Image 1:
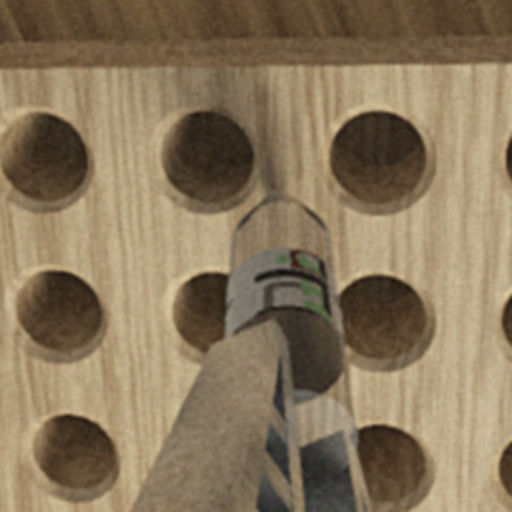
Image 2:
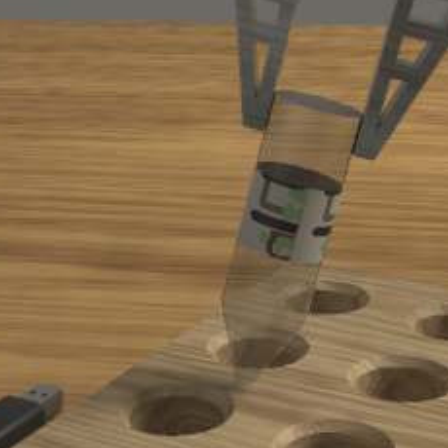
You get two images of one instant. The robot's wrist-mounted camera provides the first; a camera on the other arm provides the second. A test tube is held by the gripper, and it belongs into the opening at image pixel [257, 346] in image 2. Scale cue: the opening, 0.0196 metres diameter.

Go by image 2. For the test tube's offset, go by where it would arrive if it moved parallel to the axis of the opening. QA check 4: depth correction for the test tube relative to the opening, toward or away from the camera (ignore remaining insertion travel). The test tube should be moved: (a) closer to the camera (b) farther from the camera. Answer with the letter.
b

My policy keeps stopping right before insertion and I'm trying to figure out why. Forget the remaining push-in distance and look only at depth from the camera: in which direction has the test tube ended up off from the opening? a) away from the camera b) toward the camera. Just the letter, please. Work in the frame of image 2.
b

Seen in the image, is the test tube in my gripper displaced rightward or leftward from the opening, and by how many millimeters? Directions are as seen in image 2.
Leftward, 3.0 mm

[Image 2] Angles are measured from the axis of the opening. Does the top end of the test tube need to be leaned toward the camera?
Yes

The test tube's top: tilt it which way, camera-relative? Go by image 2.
Toward the camera.

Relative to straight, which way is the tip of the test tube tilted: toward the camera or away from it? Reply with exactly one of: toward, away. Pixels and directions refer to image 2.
toward

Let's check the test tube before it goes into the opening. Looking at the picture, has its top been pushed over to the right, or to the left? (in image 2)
Right

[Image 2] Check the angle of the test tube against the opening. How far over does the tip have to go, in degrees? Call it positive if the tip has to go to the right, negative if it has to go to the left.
+14°

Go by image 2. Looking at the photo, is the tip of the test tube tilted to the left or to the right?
To the left.
